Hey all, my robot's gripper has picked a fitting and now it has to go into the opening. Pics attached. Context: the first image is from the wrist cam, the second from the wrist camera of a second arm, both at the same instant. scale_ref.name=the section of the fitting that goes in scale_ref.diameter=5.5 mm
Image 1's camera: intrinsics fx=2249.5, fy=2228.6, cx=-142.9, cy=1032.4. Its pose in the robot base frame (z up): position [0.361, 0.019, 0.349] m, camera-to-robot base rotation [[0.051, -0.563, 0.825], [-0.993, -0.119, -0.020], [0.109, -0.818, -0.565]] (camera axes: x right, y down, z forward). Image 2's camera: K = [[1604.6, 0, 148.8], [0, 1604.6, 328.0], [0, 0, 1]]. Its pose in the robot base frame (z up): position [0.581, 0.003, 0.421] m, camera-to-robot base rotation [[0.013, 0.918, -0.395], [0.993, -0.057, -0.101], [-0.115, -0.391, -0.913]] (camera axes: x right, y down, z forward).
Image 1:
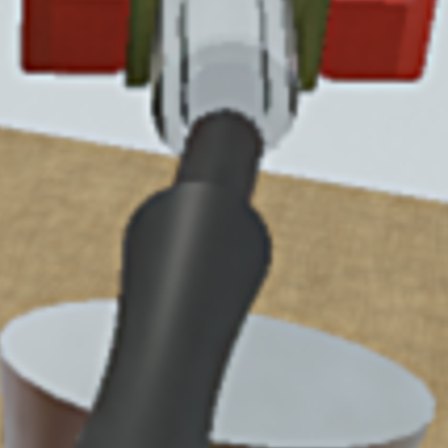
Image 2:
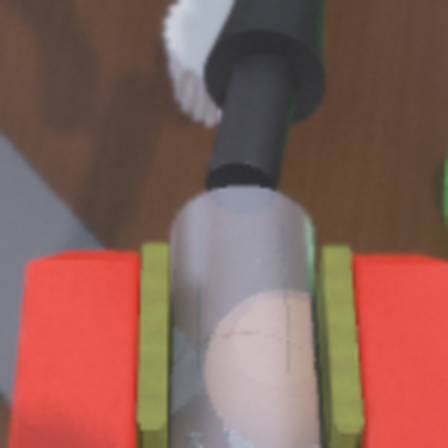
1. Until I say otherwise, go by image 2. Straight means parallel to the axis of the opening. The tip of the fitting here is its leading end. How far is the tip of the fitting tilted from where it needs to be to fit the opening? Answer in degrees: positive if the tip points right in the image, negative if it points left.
-9°
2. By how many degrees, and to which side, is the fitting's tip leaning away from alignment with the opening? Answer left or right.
9 degrees, left
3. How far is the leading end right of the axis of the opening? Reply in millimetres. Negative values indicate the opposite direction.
0.0
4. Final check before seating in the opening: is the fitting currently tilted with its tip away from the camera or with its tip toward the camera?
It is tilted with its tip 2° toward the camera.
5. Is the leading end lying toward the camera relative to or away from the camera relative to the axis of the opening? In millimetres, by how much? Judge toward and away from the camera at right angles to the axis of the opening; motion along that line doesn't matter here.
away, 0.2 mm
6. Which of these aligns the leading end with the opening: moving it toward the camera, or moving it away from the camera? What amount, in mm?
toward, 0.2 mm
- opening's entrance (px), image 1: [225, 106]
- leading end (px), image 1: [225, 143]
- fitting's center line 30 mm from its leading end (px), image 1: [154, 411]
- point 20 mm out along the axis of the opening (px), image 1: [231, 267]
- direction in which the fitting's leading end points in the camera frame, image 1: [0.24, -0.78, 0.58]
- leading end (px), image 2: [240, 188]
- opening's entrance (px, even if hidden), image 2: [241, 232]
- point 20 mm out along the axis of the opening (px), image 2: [237, 53]
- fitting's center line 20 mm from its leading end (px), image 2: [275, 26]
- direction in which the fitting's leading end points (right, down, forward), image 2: [-0.18, 0.73, -0.66]
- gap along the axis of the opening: 4.6 mm
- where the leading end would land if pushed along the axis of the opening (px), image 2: [241, 234]
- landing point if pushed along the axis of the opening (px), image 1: [224, 108]
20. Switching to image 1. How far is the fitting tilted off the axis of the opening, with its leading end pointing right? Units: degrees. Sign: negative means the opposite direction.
9
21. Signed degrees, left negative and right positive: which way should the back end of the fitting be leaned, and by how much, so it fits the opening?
+9°
